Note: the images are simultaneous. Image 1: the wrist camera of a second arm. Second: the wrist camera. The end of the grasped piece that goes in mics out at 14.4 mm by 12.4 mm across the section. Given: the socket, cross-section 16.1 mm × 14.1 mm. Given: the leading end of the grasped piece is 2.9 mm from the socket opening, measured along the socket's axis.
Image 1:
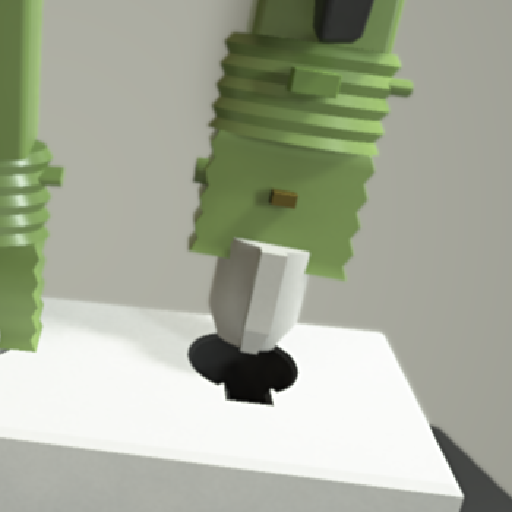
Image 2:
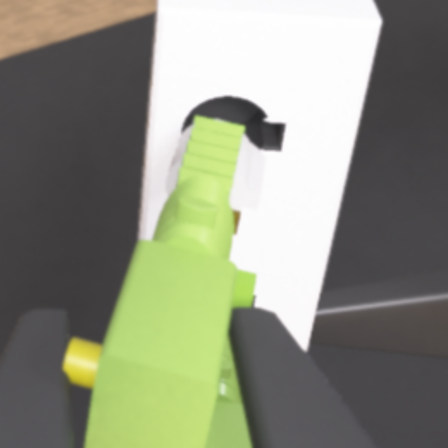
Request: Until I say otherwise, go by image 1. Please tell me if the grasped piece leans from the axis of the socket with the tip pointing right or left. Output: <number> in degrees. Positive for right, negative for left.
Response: -3.1
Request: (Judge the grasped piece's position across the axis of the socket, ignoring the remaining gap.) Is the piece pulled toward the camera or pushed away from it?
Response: pushed
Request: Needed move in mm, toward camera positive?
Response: 1.7 mm
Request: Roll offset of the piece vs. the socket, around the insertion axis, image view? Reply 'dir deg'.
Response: cw 3.5
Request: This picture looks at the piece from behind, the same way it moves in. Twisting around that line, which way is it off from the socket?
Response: Clockwise.
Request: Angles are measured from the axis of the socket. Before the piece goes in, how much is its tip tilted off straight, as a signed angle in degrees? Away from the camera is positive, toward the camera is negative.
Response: -10.7°
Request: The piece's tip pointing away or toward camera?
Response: toward
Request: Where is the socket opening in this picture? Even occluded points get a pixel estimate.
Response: (242, 361)
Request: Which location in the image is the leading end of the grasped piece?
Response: (245, 337)
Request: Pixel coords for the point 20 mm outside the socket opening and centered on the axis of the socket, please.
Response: (263, 234)
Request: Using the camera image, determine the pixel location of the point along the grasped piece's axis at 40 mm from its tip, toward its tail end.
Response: (310, 55)
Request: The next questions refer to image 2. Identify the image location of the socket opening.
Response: (226, 133)
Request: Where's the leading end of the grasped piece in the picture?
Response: (217, 141)
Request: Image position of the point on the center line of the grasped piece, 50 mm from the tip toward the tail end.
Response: (166, 347)
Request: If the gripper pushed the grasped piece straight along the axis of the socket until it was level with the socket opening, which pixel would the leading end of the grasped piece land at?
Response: (216, 131)
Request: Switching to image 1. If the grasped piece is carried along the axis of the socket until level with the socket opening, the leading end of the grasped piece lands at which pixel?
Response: (242, 354)
